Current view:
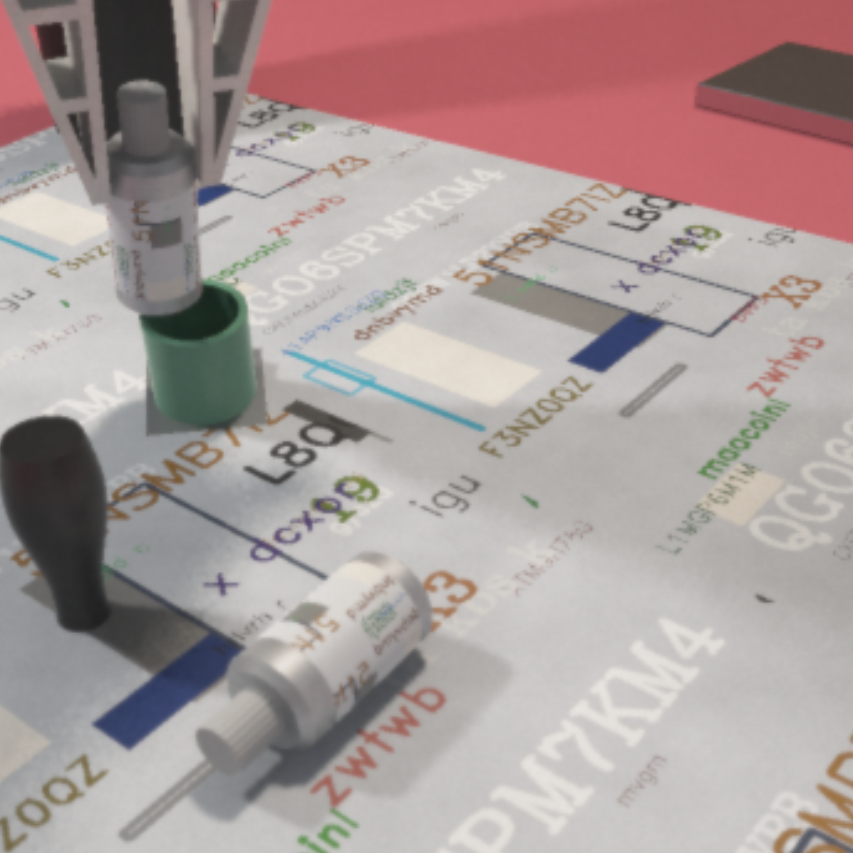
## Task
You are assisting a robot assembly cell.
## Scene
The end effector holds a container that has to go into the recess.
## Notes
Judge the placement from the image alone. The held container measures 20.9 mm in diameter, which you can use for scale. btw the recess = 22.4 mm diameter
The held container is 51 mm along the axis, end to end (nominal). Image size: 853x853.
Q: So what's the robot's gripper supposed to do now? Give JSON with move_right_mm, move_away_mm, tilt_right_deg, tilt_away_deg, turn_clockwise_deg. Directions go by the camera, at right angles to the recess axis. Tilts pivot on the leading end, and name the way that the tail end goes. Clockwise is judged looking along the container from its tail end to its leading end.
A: {"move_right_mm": 7.4, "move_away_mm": -3.9, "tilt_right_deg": -4, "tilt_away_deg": -1, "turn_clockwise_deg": 0}
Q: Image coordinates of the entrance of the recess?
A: (193, 311)
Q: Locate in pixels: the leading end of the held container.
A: (159, 296)
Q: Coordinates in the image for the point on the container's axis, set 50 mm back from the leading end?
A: (142, 97)
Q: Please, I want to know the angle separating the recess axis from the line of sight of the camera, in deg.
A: 54°
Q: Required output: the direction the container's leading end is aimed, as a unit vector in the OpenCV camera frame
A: [-0.01, 0.68, 0.74]
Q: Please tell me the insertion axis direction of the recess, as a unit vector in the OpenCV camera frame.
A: [0.05, 0.65, 0.75]
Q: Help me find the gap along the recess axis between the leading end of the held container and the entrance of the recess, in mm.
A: 3.2 mm
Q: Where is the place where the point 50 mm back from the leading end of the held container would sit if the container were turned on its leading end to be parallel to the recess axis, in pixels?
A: (125, 101)
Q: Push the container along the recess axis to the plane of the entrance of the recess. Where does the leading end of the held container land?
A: (161, 306)
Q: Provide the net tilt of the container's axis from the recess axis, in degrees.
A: 4°
